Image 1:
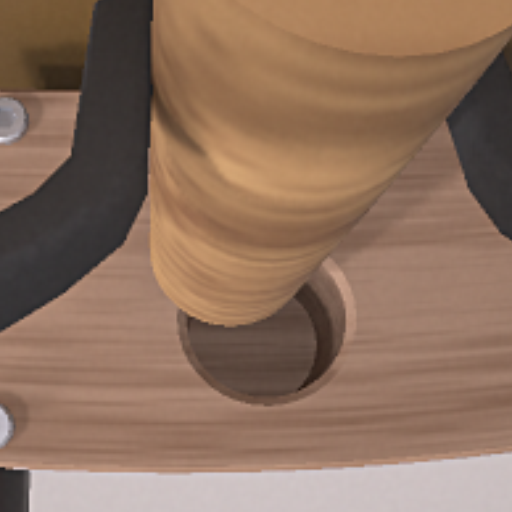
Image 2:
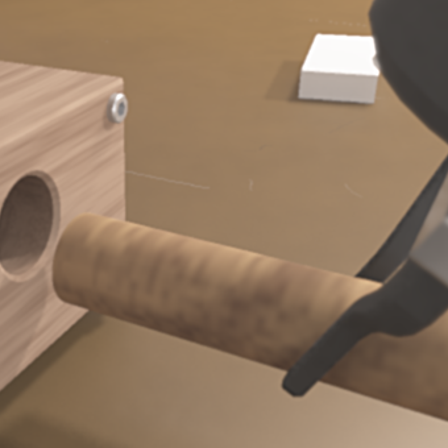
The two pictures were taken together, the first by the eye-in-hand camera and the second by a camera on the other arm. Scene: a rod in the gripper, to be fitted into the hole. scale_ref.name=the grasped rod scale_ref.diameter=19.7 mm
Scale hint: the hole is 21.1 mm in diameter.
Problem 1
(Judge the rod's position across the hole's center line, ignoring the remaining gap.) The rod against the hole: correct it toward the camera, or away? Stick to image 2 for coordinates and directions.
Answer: toward the camera

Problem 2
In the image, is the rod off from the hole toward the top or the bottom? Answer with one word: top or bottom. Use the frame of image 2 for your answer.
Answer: bottom

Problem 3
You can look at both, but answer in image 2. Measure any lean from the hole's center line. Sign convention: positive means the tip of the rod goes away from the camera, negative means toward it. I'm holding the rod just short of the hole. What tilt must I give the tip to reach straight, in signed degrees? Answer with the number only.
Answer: -2

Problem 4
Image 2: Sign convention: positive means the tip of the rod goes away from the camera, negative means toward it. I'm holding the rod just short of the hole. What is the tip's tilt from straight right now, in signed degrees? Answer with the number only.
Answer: 2

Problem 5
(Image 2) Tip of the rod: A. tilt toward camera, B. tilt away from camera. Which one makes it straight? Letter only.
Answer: A
